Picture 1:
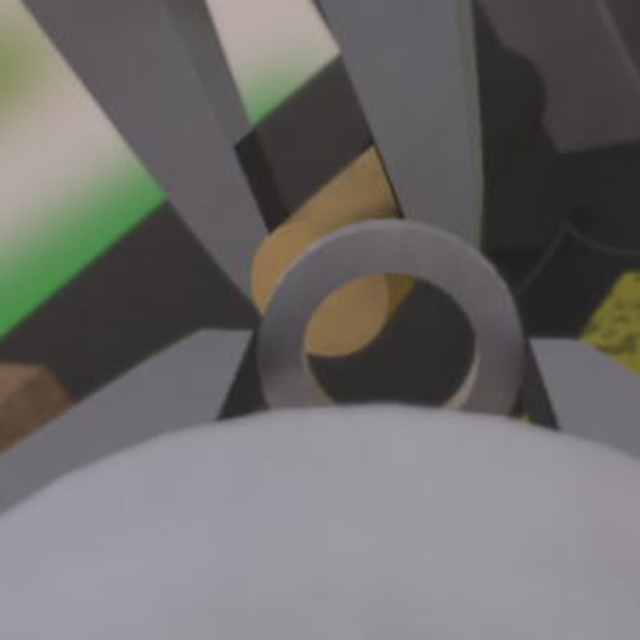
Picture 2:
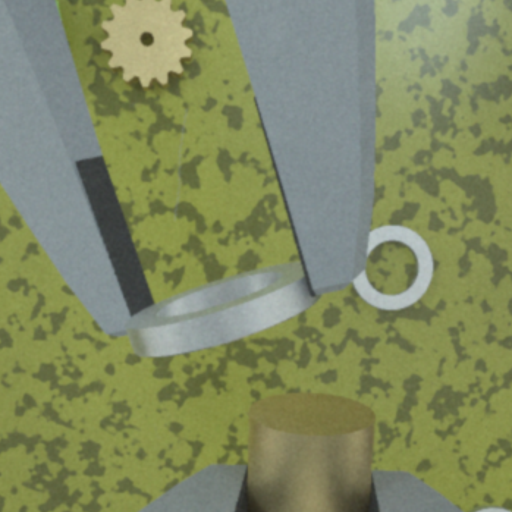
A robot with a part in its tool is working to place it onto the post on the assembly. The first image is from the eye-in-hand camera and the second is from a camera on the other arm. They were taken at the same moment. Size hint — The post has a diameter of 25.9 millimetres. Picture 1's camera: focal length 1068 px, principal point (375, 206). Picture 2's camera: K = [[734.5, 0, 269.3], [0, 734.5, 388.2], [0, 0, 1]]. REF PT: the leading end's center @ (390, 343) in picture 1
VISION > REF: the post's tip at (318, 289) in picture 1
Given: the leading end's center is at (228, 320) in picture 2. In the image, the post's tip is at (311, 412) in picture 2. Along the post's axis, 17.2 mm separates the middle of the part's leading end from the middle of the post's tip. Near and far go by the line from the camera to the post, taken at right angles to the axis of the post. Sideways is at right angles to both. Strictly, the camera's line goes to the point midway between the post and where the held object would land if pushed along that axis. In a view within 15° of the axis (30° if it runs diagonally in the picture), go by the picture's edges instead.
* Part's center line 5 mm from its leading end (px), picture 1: (390, 355)
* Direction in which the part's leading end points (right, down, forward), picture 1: [0.02, -0.23, 0.97]
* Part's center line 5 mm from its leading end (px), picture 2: (221, 297)
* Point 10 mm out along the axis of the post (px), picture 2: (314, 365)
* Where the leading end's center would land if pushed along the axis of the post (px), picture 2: (227, 399)
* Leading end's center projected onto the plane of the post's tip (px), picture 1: (420, 299)
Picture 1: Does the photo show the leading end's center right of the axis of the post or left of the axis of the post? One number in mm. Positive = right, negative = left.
15
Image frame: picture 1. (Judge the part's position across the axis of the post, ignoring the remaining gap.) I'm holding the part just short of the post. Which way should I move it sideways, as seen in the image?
Left.
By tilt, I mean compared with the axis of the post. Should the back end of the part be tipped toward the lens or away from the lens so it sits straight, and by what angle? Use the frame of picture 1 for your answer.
Away from the lens, 15°
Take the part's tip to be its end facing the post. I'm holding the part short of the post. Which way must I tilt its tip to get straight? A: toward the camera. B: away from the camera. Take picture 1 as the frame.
A
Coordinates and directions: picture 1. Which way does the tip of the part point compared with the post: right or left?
Left
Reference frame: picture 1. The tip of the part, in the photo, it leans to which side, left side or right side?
left
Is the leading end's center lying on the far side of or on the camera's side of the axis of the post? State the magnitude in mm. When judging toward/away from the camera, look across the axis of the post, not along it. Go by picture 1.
Camera's side, 11 mm
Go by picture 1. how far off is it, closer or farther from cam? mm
closer, 11 mm
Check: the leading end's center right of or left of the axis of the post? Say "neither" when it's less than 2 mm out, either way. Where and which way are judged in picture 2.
Left
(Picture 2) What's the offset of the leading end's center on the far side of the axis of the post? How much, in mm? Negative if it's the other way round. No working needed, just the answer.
7
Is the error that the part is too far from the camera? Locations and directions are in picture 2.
Yes
